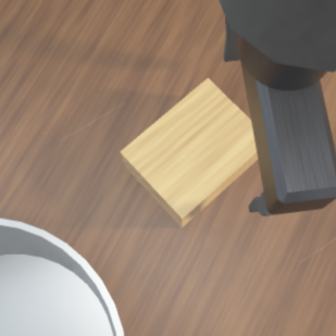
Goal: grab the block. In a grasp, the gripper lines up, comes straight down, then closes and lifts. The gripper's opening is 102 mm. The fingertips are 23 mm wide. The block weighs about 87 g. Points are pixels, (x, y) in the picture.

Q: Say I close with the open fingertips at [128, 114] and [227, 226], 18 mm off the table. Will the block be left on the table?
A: No.
